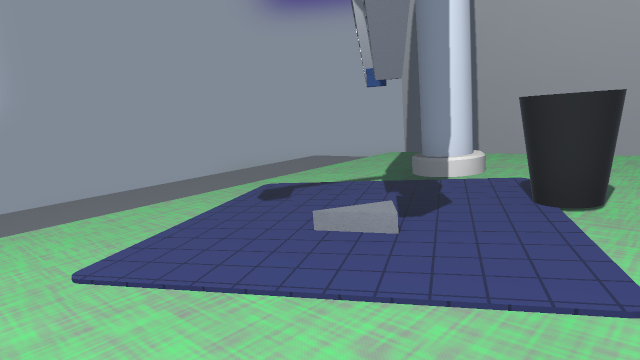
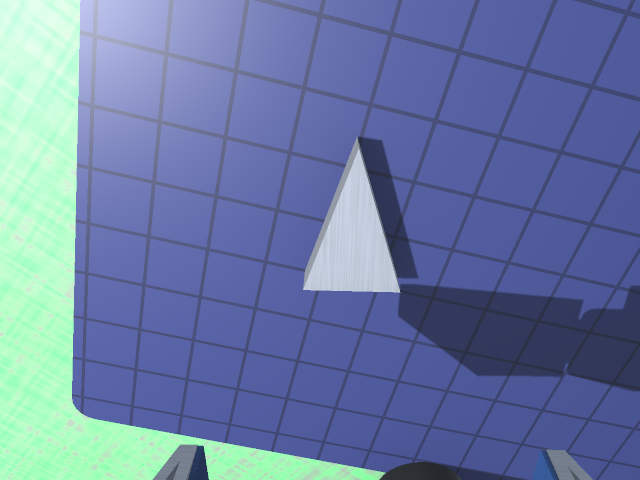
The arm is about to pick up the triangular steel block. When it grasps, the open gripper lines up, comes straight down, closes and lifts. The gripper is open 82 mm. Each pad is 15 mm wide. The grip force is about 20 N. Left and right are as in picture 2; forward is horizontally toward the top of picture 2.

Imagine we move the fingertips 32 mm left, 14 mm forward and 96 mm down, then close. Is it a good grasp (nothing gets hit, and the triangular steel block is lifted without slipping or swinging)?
No.
